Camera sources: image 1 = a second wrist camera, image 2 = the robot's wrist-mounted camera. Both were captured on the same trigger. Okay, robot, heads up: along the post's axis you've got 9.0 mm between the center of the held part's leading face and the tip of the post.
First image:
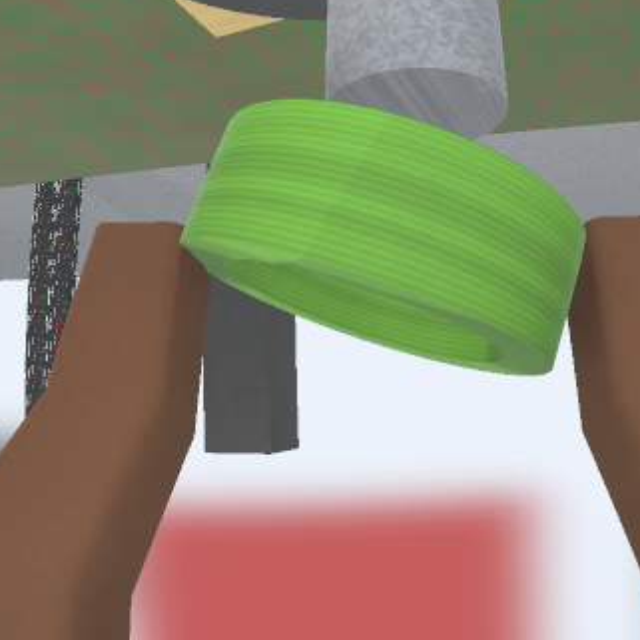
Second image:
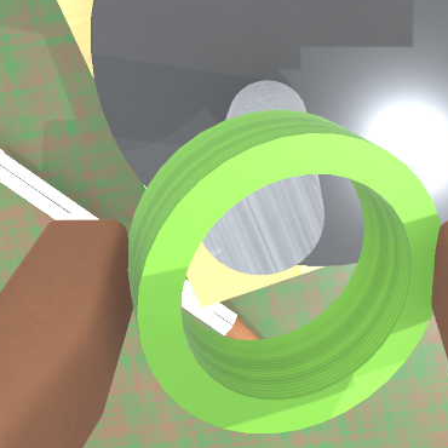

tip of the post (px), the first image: (416, 113)
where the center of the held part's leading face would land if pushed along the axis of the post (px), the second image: (270, 218)
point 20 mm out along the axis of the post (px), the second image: (254, 287)
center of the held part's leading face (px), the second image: (269, 245)
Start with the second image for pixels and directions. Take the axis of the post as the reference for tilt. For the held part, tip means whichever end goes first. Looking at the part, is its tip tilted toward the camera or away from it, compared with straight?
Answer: away
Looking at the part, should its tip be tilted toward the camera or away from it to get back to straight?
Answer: toward
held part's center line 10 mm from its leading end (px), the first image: (371, 288)
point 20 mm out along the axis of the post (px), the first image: (422, 303)
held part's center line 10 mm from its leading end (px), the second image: (295, 280)
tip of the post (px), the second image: (259, 217)
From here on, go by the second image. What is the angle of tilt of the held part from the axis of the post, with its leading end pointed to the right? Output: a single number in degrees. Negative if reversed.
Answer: -19
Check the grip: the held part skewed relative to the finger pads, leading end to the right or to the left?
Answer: left
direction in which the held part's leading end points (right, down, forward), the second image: [-0.33, -0.24, 0.91]
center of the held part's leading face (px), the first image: (403, 194)
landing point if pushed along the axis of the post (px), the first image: (401, 113)
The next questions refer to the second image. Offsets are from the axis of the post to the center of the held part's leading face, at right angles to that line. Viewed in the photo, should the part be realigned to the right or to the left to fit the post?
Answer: Left
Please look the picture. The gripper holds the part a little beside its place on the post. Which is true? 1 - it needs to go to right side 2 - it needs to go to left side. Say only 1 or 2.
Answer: 2
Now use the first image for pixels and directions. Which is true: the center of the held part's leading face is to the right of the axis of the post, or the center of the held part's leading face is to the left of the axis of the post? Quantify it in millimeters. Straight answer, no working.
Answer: 2 mm left
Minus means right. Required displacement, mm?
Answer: -2 mm
